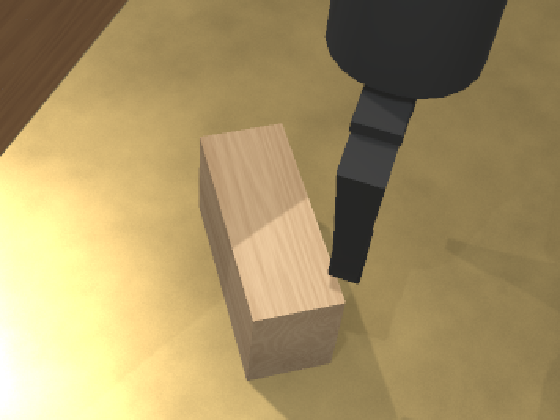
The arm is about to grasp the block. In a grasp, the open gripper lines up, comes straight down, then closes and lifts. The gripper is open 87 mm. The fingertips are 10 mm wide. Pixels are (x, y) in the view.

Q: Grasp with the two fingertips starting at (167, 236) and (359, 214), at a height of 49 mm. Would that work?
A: Yes
